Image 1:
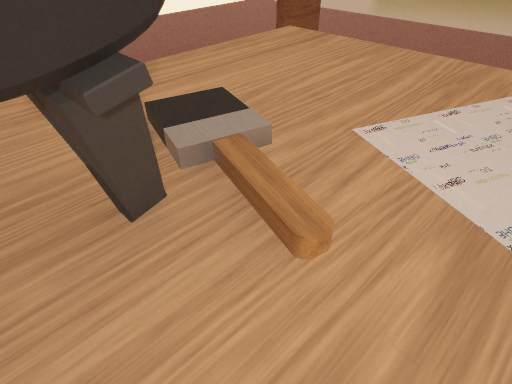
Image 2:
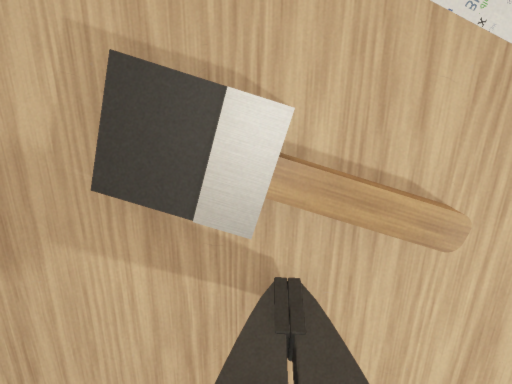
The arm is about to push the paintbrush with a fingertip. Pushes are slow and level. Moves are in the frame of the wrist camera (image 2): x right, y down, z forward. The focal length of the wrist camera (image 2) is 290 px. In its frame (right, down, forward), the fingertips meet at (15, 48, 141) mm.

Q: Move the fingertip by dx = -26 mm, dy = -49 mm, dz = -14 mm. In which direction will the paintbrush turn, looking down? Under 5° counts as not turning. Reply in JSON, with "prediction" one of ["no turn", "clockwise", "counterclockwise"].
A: {"prediction": "clockwise"}
